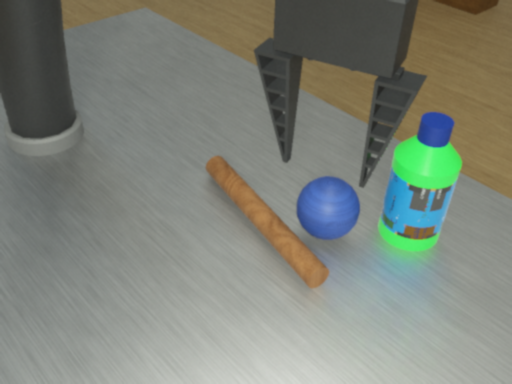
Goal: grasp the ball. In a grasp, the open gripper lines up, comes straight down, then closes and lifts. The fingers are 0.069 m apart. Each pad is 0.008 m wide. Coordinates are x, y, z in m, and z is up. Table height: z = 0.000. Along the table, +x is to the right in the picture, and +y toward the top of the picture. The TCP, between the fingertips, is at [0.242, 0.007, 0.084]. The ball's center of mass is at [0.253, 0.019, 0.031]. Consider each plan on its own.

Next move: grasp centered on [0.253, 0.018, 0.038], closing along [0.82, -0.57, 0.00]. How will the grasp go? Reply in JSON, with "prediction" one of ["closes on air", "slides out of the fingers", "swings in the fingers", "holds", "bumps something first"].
{"prediction": "holds"}

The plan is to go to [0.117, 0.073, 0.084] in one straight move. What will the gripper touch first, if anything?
Nothing

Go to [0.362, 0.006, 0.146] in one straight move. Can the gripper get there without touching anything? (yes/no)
yes

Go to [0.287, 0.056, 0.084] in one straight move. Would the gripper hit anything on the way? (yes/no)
yes
